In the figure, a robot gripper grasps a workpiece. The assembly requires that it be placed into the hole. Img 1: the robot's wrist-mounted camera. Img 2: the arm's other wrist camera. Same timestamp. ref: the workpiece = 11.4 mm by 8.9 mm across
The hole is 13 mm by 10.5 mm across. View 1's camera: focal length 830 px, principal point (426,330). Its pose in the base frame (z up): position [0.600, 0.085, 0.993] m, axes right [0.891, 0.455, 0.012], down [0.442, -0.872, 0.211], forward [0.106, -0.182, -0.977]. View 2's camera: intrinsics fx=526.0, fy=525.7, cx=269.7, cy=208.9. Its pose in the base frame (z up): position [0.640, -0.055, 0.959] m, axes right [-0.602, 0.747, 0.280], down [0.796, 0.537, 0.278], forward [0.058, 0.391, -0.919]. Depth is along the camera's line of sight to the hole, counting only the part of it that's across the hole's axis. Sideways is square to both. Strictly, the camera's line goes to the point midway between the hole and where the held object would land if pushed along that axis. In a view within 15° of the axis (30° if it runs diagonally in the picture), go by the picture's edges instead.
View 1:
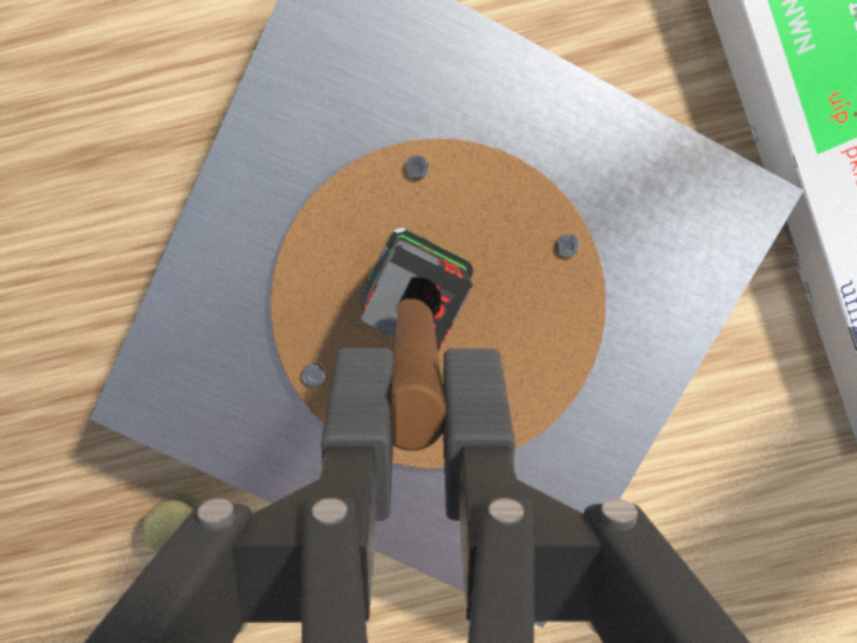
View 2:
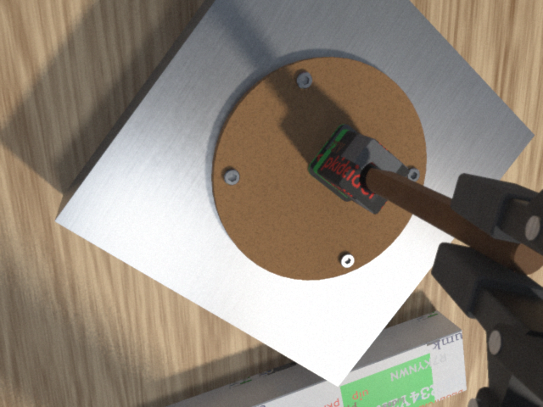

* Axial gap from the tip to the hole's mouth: 0.0090 m
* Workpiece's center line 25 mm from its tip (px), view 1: (410,343)
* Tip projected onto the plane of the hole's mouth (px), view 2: (368,172)
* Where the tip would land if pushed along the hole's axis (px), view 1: (410,313)
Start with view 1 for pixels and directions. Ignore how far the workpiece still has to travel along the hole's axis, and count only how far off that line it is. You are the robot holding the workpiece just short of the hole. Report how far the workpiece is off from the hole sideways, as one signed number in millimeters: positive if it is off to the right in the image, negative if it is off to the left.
-1.5 mm
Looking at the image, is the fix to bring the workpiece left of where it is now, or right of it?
The fix is to bring it right.
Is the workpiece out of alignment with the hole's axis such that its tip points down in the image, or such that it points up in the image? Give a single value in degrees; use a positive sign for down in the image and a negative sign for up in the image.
-0.3
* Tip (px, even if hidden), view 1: (410,320)
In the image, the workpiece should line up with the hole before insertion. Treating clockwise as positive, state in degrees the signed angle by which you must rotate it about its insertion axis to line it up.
+26.8°
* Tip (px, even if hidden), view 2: (379,177)
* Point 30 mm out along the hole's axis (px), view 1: (416,324)
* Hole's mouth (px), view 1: (416,301)
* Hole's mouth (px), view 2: (374,177)
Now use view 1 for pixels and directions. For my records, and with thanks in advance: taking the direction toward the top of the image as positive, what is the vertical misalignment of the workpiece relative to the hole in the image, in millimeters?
-3.3 mm
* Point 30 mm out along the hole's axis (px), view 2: (415,197)
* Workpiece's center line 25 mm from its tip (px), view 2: (414,195)
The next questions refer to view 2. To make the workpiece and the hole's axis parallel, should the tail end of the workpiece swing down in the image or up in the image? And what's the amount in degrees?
0.6° up
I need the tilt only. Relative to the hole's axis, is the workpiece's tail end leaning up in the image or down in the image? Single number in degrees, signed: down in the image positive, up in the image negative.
0.6
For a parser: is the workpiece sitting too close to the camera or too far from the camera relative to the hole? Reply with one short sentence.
It is too close to the camera.
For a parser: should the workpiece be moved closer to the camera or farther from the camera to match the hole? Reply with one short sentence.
It should be moved farther from the camera.
